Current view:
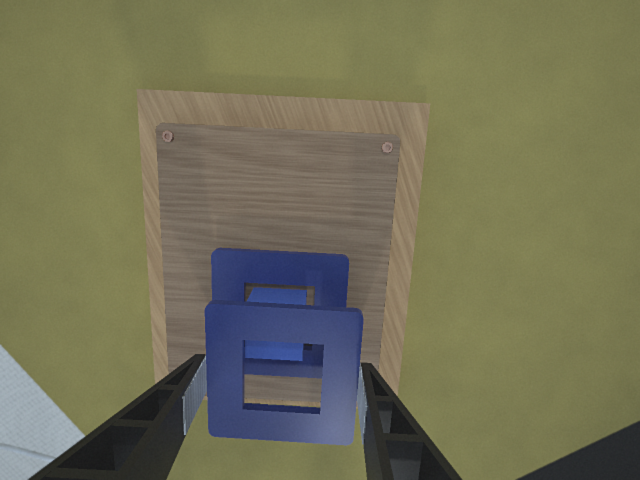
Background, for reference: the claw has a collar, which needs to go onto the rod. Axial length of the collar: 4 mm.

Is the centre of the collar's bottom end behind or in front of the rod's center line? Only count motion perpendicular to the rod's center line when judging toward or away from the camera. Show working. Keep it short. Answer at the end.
Leading end at (283, 371), rod at (274, 333)
Gap along the axis ≈ 7.1 mm
Pushed straight on, it lands at (285, 362)
Its miss has a component of 26.2 px away from the viewer
Scale that way ≈ 2.11 px/mm
Offset = 26.2 / 2.11 = 12.4 mm
Final answer: Behind

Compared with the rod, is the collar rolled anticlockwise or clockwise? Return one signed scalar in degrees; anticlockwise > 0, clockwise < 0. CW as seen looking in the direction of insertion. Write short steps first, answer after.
Across its leading end, its midline runs from (209, 367) to (357, 376)
Matched to the rod, that would run from (209, 367) to (357, 376)
So it's rolled about 0°
Final answer: 0

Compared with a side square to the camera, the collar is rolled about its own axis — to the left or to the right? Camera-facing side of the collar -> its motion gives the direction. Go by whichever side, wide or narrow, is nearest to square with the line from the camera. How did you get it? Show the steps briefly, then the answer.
Across its leading end, its midline runs from (209, 367) to (357, 376)
Square to the camera, that would run from (210, 357) to (355, 386)
So it's rolled about 9° to the left
Final answer: Left

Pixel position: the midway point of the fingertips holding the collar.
(282, 375)

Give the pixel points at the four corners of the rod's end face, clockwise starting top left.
(245, 304), (304, 307), (302, 360), (244, 357)

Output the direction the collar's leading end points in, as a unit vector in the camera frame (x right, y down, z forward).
[0.03, -0.26, 0.96]

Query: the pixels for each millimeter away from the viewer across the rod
2.1

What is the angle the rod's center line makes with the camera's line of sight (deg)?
29

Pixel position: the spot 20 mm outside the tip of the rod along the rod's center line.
(267, 358)

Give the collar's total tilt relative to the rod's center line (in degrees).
1
